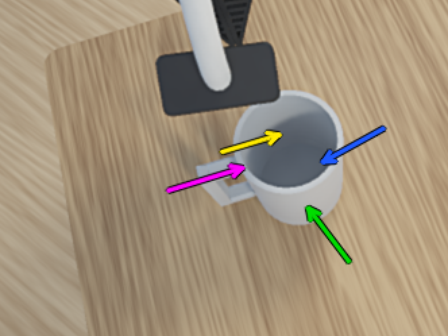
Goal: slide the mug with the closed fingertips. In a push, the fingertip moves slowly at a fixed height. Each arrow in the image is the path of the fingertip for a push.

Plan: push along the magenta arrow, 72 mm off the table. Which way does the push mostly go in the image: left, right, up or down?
right

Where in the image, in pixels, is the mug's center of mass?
(286, 168)

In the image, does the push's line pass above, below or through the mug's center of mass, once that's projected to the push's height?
Through it

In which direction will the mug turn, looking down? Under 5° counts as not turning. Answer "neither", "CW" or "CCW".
neither
